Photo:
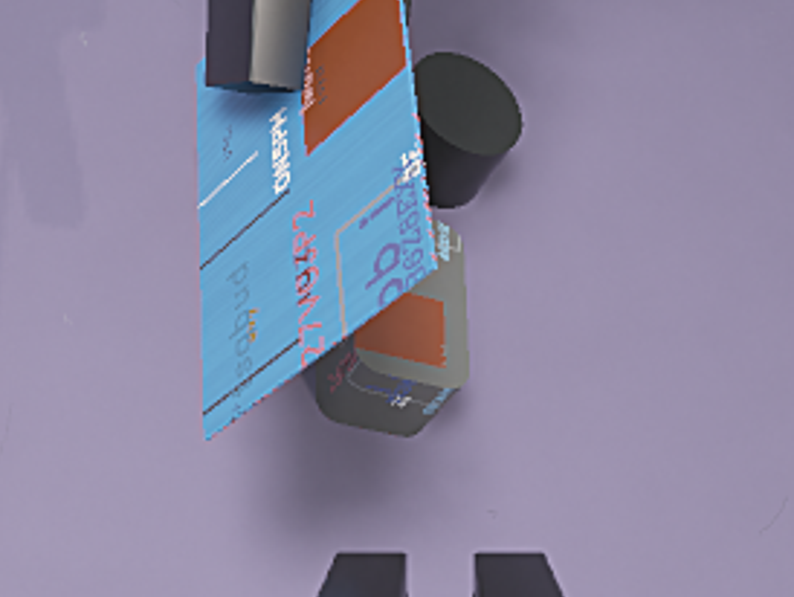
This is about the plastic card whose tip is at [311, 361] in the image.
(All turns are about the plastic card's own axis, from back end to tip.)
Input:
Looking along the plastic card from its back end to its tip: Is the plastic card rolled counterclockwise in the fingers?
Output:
yes
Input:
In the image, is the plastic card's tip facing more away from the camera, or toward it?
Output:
toward
